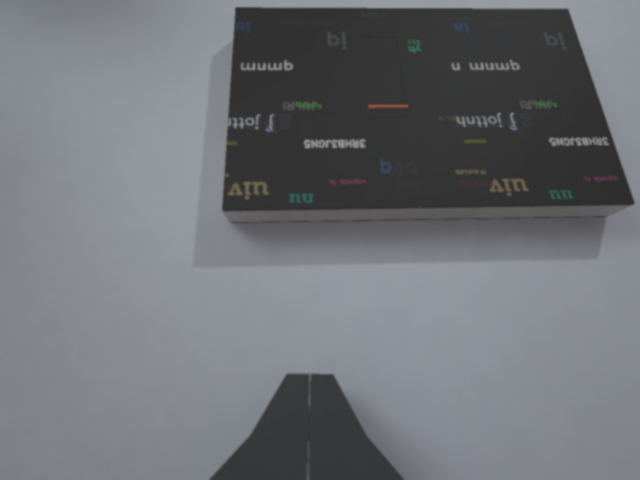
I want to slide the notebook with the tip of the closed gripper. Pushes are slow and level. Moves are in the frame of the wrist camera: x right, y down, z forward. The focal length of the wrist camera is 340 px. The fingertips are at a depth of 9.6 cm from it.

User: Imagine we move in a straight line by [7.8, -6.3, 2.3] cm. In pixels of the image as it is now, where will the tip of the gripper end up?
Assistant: [535, 175]

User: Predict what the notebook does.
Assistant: It slides, and turns counterclockwise by about 15° (seen from above).
